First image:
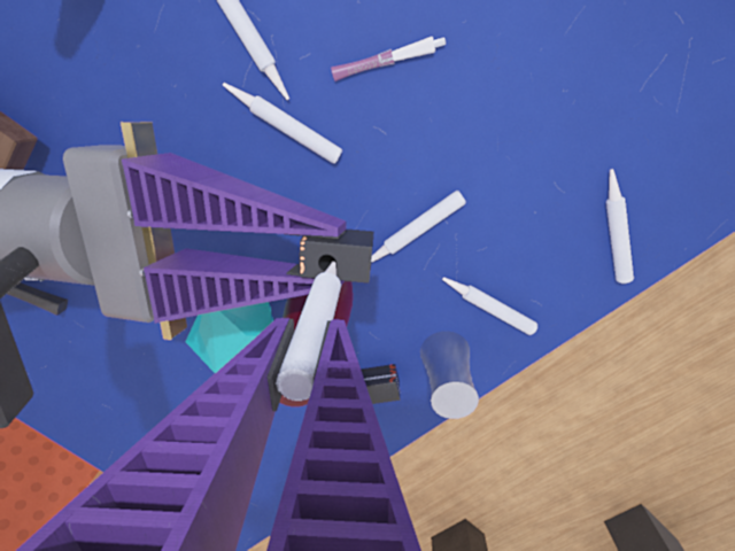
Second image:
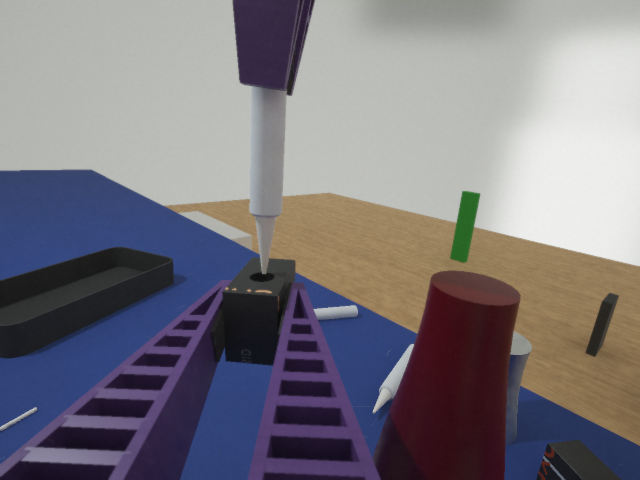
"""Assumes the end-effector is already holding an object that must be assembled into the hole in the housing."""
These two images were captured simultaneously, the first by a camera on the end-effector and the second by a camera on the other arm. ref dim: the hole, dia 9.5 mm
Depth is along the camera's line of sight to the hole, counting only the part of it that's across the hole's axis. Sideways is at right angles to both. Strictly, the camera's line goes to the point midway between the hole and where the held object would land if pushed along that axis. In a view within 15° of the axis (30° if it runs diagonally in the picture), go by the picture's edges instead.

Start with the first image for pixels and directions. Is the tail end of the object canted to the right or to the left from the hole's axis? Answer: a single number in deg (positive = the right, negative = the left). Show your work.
Leading end at (333, 263)
50 mm back along its center line: (318, 313)
If it were straight, that would be at (317, 309)
The difference has a component of 2.3 px to the right
At about 2.58 px/mm, that's 2.3 / 2.58 = 0.9 mm
Its tail end leans asin(0.9 / 50) = 1° that way, so its leading end points to the left
Final answer: +1
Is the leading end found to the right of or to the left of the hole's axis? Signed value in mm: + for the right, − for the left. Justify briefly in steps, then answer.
Leading end at (333, 263), hole at (327, 263)
Gap along the axis ≈ 0.2 mm
Pushed straight in, it lands at (333, 263)
Its miss has a component of 6.2 px to the right
Scale that way ≈ 2.01 px/mm
Offset = 6.2 / 2.01 = 3.1 mm
Final answer: +3.1
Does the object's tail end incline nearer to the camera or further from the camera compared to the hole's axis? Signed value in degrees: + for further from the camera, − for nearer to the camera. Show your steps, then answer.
Leading end at (333, 263)
50 mm back along its center line: (318, 313)
If it were straight, that would be at (317, 309)
The difference has a component of 3.6 px further from the camera
At about 2.27 px/mm, that's 3.6 / 2.27 = 1.6 mm
Its tail end leans asin(1.6 / 50) = 2° that way, so its leading end points nearer to the camera
Final answer: +2
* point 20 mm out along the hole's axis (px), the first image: (321, 278)
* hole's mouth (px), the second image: (262, 276)
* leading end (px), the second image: (264, 273)
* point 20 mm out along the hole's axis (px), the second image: (261, 225)
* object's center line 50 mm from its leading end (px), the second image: (267, 139)
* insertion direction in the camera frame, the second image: [-0.03, 0.96, 0.28]
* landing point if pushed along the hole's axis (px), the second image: (264, 273)
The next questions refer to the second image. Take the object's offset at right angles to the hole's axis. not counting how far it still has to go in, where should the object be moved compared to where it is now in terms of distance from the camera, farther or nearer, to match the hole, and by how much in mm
nearer, 3.2 mm
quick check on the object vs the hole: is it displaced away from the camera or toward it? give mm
away from the camera, 3.2 mm
